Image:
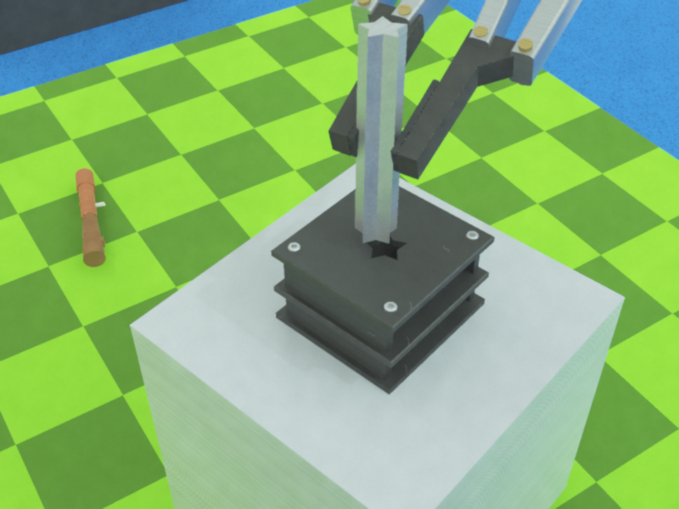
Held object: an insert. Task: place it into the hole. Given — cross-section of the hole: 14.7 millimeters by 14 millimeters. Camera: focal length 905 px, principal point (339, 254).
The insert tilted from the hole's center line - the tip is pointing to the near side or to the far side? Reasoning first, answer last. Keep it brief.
If it were straight, the insert would be seen about 48° from end-on
It's seen about 52° from end-on
Its upper end leans 52 - 48 = 4° to the far side, so its tip points to the near side
=> near side

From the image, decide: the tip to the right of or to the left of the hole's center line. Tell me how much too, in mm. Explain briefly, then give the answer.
Tip at (375, 232), hole at (385, 246)
Gap along the axis ≈ 3.8 mm
Pushed straight in, it lands at (375, 240)
Its miss has a component of 9.9 px left
Scale that way ≈ 3.0 px/mm
Offset = 9.9 / 3.0 = 3.3 mm
=> 3.3 mm left

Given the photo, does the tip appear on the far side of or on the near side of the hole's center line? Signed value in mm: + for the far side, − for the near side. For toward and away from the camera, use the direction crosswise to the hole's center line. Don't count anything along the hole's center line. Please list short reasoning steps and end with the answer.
Tip at (375, 232), hole at (385, 246)
Gap along the axis ≈ 3.8 mm
Pushed straight in, it lands at (375, 240)
Its miss has a component of 5.7 px to the far side
Scale that way ≈ 2.04 px/mm
Offset = 5.7 / 2.04 = 2.8 mm
=> 2.8

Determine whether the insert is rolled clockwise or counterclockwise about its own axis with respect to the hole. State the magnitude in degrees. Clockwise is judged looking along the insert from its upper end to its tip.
4° counterclockwise
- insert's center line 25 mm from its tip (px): (378, 169)
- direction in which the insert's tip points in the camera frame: [0.00, 0.77, 0.63]
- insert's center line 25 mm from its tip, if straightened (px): (377, 173)
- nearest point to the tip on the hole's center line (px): (385, 238)
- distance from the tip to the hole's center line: 4.3 mm
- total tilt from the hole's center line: 4°
